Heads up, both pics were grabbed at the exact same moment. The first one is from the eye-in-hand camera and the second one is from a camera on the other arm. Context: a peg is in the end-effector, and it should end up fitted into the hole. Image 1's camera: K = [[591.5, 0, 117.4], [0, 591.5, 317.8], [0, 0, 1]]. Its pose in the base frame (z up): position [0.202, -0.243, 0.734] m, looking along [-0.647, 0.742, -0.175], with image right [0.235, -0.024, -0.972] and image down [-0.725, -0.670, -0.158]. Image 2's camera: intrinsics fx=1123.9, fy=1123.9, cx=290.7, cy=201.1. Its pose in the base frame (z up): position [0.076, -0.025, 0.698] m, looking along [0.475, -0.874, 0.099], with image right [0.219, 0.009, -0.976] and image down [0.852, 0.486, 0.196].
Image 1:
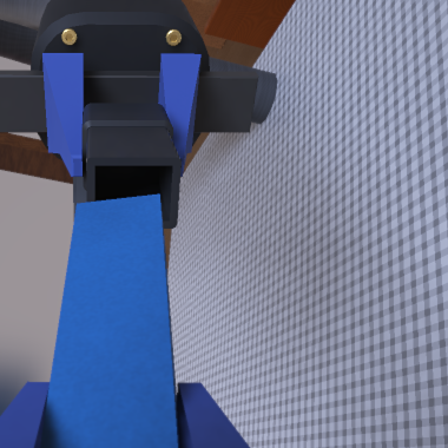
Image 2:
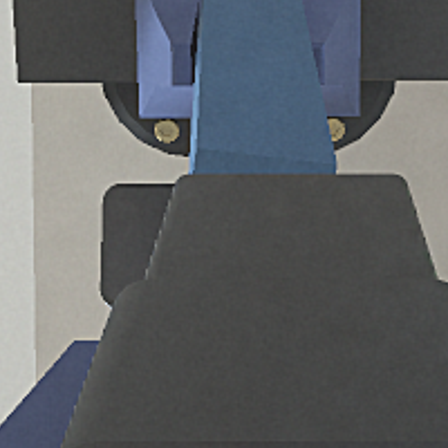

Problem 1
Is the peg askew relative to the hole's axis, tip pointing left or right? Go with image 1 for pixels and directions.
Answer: Right

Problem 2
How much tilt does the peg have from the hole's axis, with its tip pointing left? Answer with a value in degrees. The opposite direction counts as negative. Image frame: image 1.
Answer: -4

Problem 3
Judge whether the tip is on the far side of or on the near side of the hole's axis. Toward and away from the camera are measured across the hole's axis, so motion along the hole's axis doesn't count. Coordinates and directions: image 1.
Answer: Near side

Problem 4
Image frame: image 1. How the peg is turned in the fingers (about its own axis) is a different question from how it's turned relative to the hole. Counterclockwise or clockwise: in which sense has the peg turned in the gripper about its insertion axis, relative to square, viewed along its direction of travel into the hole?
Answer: Counterclockwise

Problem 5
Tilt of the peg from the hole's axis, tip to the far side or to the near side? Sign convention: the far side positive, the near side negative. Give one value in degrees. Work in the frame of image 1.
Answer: -8

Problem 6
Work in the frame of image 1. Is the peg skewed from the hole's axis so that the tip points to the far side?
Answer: No

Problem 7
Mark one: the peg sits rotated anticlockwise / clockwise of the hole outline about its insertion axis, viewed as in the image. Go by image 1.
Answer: anticlockwise

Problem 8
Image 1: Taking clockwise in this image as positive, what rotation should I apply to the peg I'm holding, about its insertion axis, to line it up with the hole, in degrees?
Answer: +9°

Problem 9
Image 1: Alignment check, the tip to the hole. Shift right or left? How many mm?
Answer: Right, 3.3 mm

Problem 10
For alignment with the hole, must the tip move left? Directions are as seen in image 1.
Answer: No
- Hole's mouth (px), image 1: (133, 194)
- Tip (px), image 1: (122, 225)
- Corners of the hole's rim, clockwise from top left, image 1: (94, 165), (172, 165), (169, 221), (95, 221)
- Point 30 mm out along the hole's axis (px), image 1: (141, 247)
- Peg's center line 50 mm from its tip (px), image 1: (116, 412)
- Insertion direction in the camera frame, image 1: [-0.04, -0.52, 0.85]
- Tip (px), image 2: (260, 202)
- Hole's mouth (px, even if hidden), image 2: (291, 261)
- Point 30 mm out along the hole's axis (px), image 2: (291, 170)
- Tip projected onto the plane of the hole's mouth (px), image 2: (253, 281)
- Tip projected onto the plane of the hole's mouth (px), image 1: (117, 185)

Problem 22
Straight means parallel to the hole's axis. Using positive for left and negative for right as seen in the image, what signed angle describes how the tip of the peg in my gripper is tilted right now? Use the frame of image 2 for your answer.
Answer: -3°

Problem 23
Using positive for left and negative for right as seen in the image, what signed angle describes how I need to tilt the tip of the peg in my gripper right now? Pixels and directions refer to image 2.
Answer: 3°
